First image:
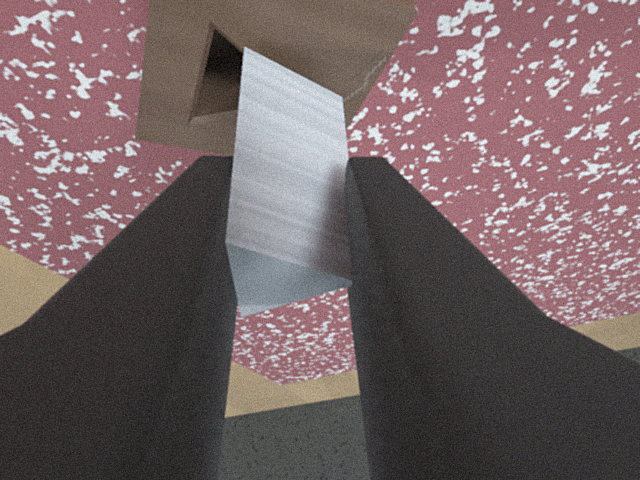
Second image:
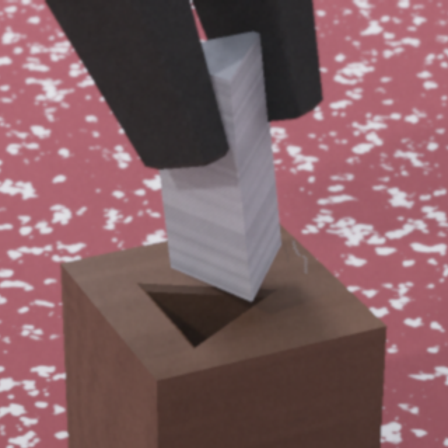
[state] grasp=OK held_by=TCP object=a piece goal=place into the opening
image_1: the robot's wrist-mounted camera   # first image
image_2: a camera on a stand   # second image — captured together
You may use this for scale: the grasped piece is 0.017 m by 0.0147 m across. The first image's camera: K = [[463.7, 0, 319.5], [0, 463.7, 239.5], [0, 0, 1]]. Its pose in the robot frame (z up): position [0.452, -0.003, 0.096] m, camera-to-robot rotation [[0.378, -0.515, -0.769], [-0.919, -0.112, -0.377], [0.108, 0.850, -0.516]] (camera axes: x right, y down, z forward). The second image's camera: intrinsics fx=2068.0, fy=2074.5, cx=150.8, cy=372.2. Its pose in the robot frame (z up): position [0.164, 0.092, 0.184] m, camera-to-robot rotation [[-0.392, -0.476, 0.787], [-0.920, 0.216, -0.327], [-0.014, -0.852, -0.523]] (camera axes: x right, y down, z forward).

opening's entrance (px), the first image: (235, 88)
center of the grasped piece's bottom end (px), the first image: (280, 96)
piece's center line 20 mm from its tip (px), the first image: (278, 191)
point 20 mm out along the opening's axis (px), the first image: (237, 186)
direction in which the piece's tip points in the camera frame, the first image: [-0.04, -0.82, 0.58]
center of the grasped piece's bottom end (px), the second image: (234, 270)
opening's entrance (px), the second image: (202, 306)
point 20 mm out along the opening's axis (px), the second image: (202, 182)
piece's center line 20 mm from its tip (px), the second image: (221, 147)
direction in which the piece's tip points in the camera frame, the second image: [0.11, 0.85, 0.52]
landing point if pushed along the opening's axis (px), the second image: (234, 288)
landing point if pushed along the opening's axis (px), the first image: (279, 83)

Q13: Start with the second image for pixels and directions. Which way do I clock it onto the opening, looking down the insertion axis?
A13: Clockwise

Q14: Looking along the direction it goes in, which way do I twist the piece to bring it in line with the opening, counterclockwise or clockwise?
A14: Twist it 20° clockwise.

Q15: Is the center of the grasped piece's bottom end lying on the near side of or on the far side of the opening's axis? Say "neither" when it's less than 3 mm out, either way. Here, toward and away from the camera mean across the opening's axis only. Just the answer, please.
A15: far side

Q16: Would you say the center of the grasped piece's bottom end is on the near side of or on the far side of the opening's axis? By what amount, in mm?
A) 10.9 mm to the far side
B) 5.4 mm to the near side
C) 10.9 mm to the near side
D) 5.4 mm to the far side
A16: D

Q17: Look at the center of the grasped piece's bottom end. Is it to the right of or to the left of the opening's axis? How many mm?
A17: right, 4.7 mm

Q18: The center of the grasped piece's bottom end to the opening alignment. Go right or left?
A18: left

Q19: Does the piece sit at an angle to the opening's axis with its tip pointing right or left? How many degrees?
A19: right, 6°

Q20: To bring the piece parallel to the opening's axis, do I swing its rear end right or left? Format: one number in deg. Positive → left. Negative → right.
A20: -6
